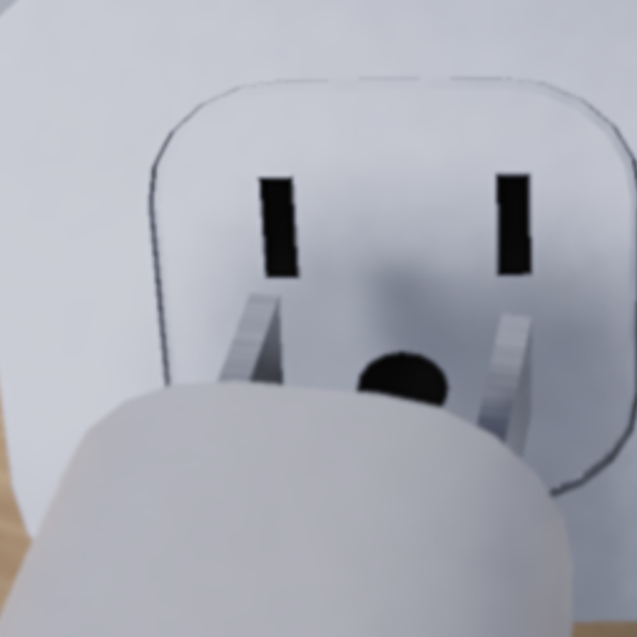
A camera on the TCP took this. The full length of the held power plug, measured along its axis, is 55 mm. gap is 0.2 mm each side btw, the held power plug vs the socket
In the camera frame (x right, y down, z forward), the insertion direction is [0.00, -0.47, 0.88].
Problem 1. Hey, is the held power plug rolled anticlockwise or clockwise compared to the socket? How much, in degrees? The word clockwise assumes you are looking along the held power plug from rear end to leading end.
clockwise, 1°
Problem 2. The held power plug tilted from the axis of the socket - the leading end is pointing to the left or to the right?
right
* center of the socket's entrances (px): [399, 303]
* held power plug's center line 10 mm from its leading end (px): [357, 565]
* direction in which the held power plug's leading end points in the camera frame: [0.14, -0.47, 0.87]
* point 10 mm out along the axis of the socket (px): [393, 420]
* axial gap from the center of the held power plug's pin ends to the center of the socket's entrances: 10.8 mm
